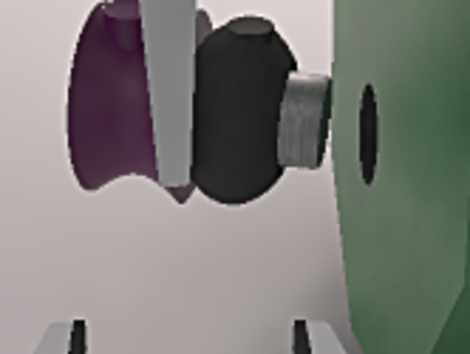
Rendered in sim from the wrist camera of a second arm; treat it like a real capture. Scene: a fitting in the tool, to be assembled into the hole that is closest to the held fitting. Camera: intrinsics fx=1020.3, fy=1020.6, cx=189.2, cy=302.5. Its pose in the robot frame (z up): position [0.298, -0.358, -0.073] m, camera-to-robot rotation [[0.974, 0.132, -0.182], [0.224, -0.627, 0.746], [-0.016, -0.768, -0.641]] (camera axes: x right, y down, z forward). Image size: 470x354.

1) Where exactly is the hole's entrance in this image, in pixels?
[367, 135]

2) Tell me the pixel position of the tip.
[325, 123]

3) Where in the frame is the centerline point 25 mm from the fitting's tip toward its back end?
[210, 110]

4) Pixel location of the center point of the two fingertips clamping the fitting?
[169, 130]

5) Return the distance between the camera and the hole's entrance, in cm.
22.2 cm

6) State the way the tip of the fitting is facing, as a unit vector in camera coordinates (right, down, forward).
[0.96, 0.15, -0.22]

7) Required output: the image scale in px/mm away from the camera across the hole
0.9

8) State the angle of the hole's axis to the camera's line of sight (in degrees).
79

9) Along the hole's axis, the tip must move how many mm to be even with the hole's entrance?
9.0 mm

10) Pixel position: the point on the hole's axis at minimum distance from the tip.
[325, 136]

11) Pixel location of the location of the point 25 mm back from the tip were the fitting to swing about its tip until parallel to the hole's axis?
[207, 126]

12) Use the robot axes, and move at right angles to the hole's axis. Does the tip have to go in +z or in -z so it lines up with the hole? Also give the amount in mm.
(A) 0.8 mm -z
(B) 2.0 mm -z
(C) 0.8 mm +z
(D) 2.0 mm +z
B

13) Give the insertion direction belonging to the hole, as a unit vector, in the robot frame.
[0.97, 0.25, 0.00]

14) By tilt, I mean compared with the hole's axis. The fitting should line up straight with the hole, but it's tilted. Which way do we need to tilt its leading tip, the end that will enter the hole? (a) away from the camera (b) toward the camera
a

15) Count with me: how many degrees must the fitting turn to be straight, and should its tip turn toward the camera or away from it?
15 degrees, away from the camera.

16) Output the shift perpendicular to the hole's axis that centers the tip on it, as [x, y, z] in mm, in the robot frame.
[0.5, -1.9, -2.0]

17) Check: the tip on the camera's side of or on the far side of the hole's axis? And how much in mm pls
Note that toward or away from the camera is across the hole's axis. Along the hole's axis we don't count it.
Hard to tell from this view: probably between 9.0 mm to the camera's side and 5.0 mm to the far side. A closer look or another angle would help.

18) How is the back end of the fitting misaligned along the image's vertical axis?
Tilted up

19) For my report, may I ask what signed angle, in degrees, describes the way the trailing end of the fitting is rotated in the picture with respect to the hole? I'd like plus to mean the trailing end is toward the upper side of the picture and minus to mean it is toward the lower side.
+8°

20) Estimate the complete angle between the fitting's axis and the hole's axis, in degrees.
17
